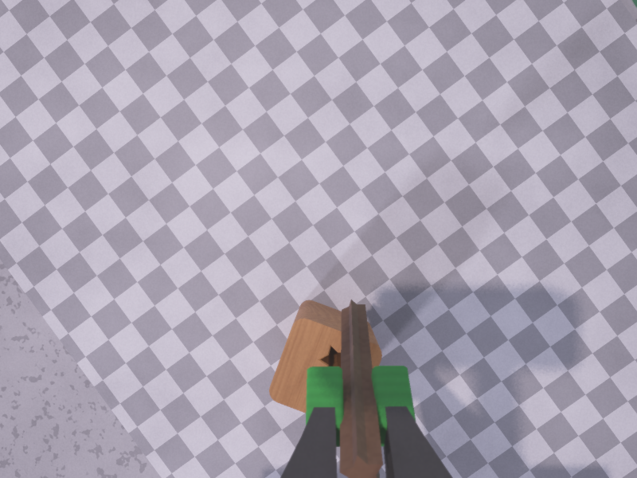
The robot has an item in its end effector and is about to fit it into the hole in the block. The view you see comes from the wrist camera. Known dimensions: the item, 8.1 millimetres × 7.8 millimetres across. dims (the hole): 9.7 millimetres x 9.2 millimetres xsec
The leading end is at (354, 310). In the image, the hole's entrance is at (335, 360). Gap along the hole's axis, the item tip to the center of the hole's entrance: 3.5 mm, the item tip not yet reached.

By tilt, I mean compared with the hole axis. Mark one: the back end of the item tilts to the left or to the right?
left

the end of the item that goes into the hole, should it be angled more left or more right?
left

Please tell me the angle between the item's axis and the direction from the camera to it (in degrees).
25.1°

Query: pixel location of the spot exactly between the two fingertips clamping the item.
(356, 376)

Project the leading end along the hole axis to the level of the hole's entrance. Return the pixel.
(353, 308)

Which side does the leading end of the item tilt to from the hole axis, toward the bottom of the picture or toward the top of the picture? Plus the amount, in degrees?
up, 14.8°

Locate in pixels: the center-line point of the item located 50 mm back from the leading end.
(359, 405)

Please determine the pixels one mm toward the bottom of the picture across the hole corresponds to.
2.9

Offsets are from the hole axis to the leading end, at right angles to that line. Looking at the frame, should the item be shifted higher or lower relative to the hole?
Lower

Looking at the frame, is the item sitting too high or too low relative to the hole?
Too high

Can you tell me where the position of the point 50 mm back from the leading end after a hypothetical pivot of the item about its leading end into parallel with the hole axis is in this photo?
(366, 351)

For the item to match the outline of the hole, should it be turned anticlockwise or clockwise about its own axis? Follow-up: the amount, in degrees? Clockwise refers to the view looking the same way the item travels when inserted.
anticlockwise, 0.8°

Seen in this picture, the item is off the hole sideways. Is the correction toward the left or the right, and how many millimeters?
Toward the left, 6.3 mm

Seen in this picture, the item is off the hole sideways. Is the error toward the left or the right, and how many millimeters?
Toward the right, 6.3 mm
